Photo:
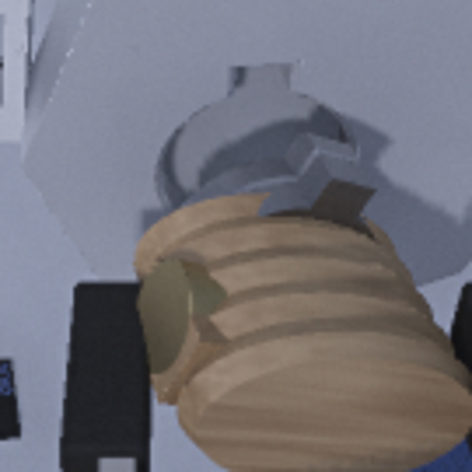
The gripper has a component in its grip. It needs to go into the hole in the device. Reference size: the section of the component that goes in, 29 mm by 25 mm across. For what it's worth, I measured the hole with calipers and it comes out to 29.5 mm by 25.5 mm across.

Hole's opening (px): (257, 172)
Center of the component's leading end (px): (256, 230)
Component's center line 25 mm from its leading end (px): (330, 397)
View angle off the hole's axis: 43°
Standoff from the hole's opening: 0.010 m
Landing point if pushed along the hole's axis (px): (244, 179)
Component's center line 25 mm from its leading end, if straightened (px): (297, 401)
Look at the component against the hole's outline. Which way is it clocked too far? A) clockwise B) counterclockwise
A
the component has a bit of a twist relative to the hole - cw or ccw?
cw
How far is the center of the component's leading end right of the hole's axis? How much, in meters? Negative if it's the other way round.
-0.002
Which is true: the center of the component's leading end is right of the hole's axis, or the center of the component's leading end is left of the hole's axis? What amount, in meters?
Left, 0.002 m
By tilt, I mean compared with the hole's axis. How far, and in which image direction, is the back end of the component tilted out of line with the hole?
8° to the right
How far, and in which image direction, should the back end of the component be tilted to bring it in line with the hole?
8° to the left
